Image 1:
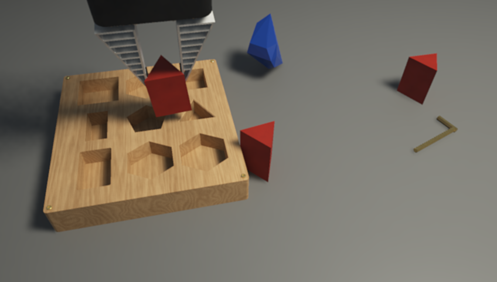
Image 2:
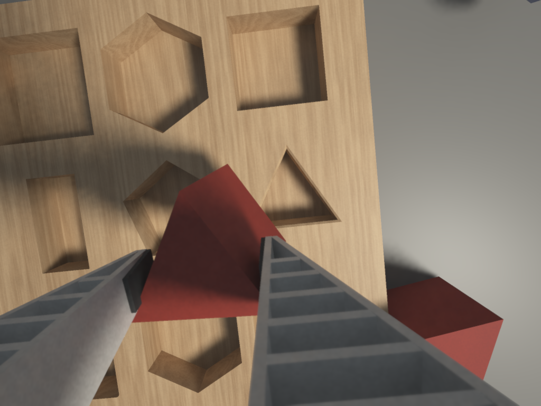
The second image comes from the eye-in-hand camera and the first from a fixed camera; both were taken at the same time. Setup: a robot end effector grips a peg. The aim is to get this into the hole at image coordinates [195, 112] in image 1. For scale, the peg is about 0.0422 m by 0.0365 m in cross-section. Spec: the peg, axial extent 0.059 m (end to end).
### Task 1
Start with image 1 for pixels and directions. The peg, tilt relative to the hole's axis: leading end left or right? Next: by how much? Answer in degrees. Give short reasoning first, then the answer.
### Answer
Leading end at (173, 106)
50 mm back along its center line: (164, 75)
If it were straight, that would be at (167, 71)
The difference has a component of 3.4 px left
At about 0.93 px/mm, that's 3.4 / 0.93 = 3.7 mm
Its back end leans asin(3.7 / 50) = 4° that way, so its leading end points right
Answer: 4° right

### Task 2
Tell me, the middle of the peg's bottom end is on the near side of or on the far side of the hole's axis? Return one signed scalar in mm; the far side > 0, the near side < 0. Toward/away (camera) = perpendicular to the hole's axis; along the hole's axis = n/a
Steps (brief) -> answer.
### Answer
Leading end at (173, 106), hole at (195, 112)
Gap along the axis ≈ 18.2 mm
Pushed straight in, it lands at (174, 117)
Its miss has a component of 2.6 px to the near side
Scale that way ≈ 0.55 px/mm
Offset = 2.6 / 0.55 = 4.7 mm
Answer: -4.7

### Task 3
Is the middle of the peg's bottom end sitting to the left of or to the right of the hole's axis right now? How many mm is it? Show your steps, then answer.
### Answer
Leading end at (173, 106), hole at (195, 112)
Gap along the axis ≈ 18.2 mm
Pushed straight in, it lands at (174, 117)
Its miss has a component of 21.3 px left
Scale that way ≈ 0.82 px/mm
Offset = 21.3 / 0.82 = 26.0 mm
Answer: 26.0 mm left

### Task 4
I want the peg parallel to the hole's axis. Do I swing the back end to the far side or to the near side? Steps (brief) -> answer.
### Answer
If it were straight, the peg would be seen about 49° from end-on
It's seen about 42° from end-on
Its back end leans 49 - 42 = 7° to the near side, so its leading end points to the far side
Answer: far side
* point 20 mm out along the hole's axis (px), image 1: (194, 99)
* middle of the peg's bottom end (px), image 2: (235, 218)
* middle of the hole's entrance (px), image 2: (291, 199)
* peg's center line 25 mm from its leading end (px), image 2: (222, 237)
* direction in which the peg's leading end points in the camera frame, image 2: [0.09, -0.23, 0.97]
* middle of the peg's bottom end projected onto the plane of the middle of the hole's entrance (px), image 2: (240, 213)

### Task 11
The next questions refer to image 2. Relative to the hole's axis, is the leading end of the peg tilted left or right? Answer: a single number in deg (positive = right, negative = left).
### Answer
3

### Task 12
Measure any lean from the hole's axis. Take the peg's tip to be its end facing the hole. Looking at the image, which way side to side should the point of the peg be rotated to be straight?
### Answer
Left
